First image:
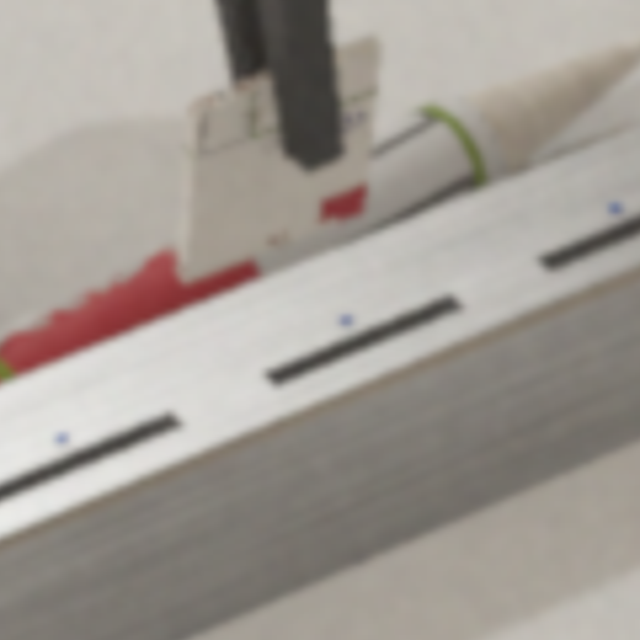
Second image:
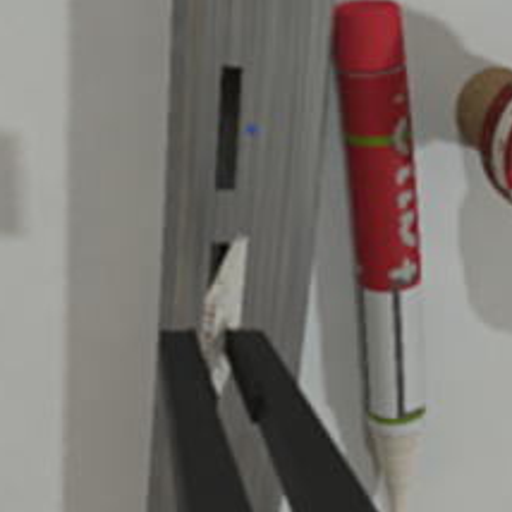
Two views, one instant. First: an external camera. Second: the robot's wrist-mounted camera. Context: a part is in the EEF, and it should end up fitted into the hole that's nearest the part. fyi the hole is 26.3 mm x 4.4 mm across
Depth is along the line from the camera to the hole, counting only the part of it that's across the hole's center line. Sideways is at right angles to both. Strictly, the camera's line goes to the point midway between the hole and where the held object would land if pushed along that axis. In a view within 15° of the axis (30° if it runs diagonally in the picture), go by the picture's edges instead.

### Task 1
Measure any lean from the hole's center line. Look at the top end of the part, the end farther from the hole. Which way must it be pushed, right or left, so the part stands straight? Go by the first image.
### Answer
Left
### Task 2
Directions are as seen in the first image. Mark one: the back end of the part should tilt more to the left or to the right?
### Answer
left
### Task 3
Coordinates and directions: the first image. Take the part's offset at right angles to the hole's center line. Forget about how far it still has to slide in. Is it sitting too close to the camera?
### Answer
Yes
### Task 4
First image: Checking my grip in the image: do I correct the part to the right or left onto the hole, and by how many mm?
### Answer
Right, 9.1 mm
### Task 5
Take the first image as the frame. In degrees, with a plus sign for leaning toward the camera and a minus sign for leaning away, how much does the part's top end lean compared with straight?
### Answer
+19°
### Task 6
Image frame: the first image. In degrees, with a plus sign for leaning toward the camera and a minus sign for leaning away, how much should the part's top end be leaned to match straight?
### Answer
-19°
